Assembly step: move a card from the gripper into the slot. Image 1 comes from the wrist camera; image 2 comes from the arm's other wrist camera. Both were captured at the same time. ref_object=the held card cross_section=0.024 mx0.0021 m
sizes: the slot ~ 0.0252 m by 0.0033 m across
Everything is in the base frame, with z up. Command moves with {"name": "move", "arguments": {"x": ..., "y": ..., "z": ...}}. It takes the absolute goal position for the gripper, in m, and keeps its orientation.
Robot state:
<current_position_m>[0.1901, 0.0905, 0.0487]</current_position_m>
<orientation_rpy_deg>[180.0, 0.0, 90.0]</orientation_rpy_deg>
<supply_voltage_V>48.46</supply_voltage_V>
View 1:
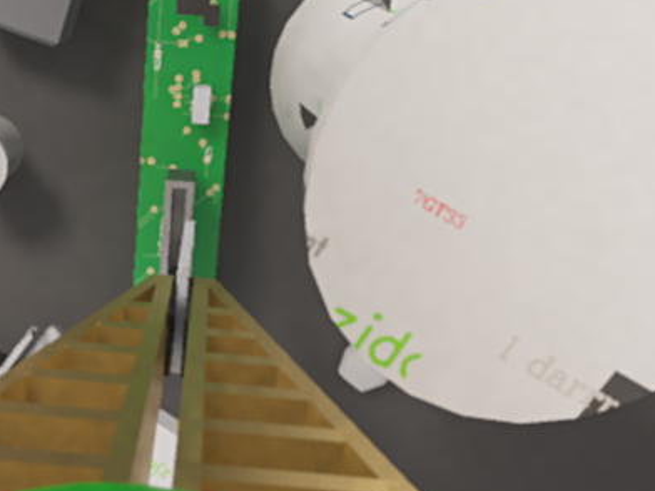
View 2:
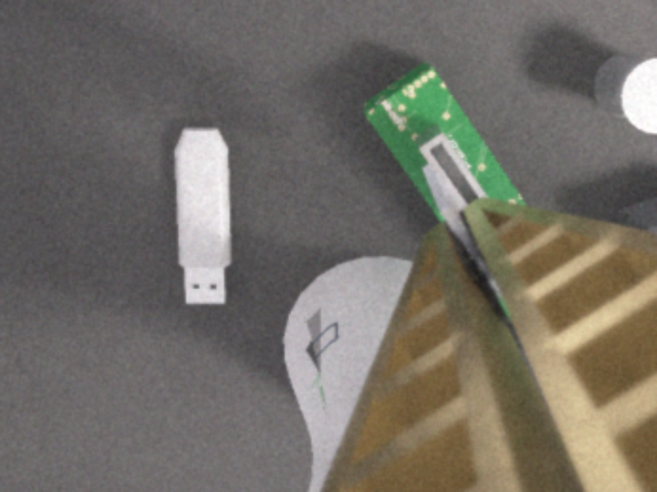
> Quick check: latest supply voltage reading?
48.46 V
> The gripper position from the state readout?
[0.1901, 0.0905, 0.0487]
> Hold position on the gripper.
{"name": "move", "arguments": {"x": 0.1901, "y": 0.0905, "z": 0.0487}}
